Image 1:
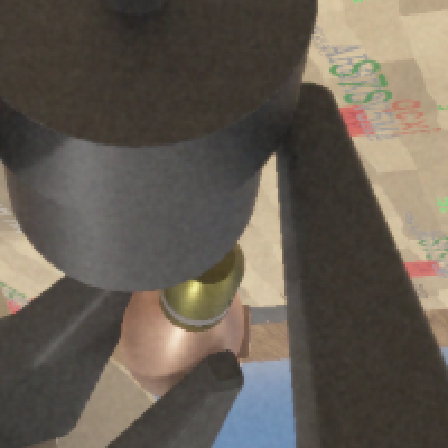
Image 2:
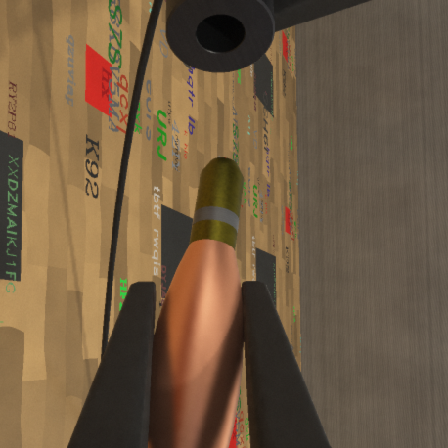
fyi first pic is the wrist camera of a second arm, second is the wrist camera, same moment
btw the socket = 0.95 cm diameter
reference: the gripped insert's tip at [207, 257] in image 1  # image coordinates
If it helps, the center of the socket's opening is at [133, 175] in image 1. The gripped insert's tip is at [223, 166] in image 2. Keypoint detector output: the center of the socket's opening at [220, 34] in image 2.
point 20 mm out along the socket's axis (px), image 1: [132, 262]
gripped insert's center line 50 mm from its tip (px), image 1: [176, 347]
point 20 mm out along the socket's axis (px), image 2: [222, 116]
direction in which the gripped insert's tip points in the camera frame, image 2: [0.13, -0.91, 0.39]
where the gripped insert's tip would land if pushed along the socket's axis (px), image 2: [221, 65]
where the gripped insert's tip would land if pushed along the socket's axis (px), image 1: [222, 148]

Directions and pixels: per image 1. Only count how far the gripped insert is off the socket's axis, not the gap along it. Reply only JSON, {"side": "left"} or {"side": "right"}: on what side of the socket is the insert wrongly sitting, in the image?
{"side": "right"}

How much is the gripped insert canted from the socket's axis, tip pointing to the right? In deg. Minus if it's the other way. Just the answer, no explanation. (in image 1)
+2

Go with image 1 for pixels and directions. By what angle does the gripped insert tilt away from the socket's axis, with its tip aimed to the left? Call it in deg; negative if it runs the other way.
-2

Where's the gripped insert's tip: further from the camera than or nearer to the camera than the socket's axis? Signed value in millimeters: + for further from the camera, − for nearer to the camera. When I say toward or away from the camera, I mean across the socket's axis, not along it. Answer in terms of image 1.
+3

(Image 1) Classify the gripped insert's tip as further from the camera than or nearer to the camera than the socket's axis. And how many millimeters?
further, 3 mm

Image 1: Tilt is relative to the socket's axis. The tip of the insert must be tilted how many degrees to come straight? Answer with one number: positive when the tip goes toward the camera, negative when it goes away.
-8°
